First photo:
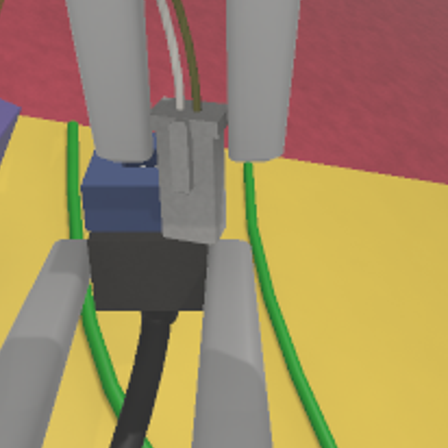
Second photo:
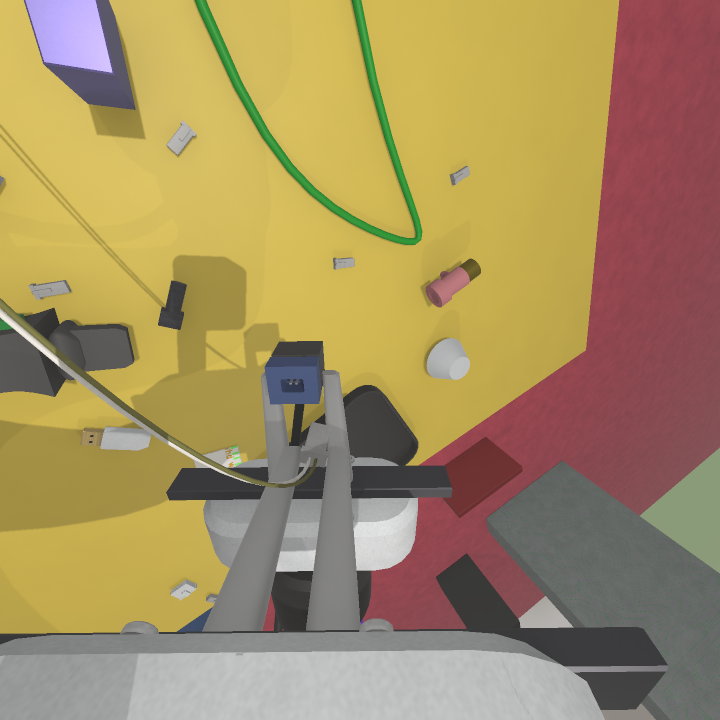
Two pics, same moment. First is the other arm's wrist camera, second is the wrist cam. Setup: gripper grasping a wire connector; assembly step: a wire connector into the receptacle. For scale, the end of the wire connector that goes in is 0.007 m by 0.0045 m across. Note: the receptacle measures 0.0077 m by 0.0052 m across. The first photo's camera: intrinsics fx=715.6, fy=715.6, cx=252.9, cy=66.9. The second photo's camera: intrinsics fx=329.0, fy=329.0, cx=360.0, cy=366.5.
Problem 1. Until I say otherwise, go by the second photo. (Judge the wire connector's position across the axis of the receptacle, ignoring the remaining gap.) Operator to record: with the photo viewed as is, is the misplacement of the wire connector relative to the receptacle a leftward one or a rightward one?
Rightward
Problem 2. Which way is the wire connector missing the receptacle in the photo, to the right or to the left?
It's missing it to the right.
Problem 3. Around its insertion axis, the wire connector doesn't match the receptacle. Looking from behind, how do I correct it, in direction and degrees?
Counter-clockwise by 15°
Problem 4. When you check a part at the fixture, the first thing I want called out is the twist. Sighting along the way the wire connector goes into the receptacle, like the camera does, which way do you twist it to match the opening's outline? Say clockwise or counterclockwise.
counterclockwise
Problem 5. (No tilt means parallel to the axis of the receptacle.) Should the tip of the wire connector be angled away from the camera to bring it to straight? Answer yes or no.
no
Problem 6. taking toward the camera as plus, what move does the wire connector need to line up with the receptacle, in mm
+15 mm
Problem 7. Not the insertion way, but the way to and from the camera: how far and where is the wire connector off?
15 mm too far from the camera
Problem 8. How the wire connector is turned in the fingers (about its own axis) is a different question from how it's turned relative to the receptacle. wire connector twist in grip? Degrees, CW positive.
+16°
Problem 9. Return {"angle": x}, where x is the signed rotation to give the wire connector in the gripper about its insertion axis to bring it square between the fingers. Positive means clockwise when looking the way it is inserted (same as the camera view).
{"angle": -16}
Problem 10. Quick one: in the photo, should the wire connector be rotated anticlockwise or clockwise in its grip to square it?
It should be rotated anticlockwise in its grip.
